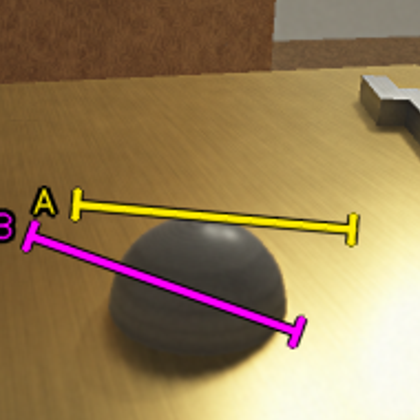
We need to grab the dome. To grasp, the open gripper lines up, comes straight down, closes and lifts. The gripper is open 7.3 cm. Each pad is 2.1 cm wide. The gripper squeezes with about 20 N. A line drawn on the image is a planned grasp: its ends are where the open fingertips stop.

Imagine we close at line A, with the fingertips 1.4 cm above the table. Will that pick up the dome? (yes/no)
no
